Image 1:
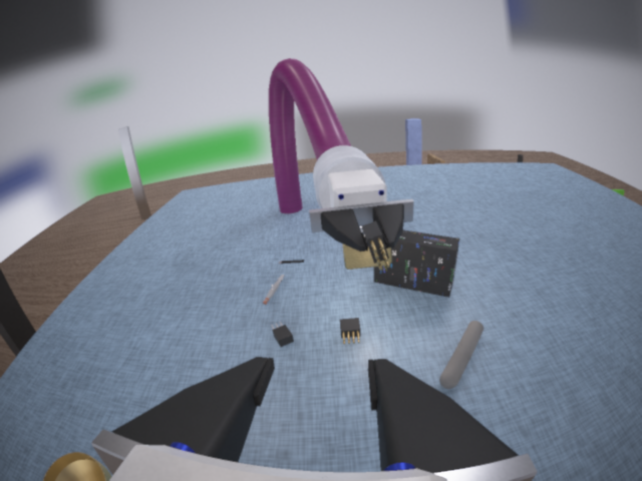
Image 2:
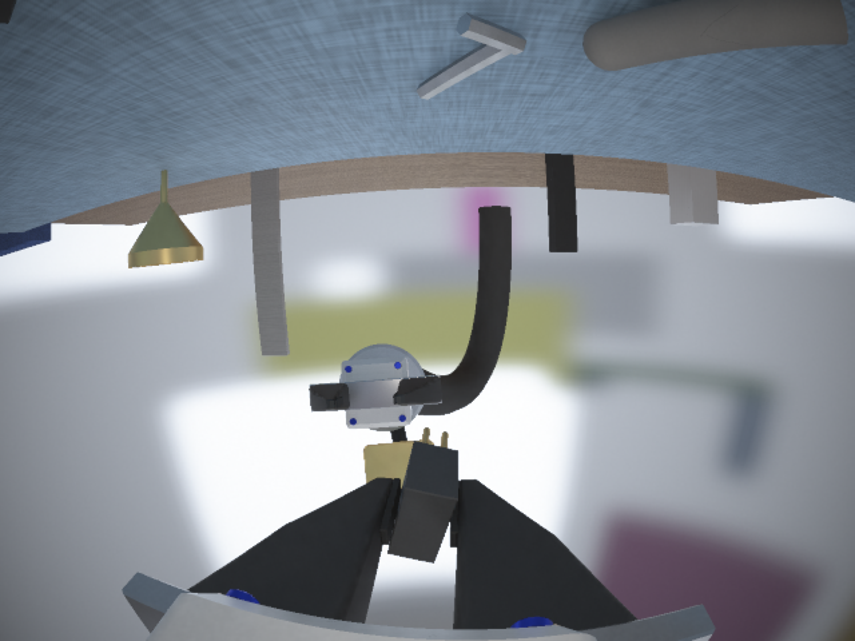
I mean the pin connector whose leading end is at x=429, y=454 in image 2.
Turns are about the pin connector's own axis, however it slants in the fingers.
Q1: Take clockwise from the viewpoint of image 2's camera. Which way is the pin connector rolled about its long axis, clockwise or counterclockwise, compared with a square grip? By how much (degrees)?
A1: Clockwise, 15°

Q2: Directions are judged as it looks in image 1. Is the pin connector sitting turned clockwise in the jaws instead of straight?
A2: No

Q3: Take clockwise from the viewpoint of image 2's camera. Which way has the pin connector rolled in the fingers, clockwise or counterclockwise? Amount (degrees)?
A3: Clockwise, 15°

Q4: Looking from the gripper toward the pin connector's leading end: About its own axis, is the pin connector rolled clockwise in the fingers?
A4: Yes

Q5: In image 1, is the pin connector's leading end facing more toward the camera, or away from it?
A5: Toward
